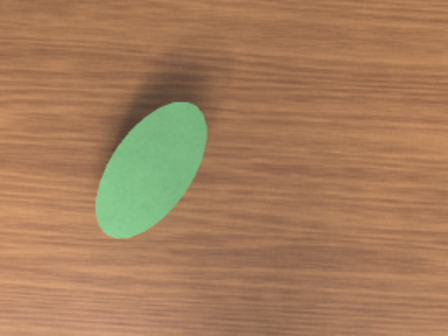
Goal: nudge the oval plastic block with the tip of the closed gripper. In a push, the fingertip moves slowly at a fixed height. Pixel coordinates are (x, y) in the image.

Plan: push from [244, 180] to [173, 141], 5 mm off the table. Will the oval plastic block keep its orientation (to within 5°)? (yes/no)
no
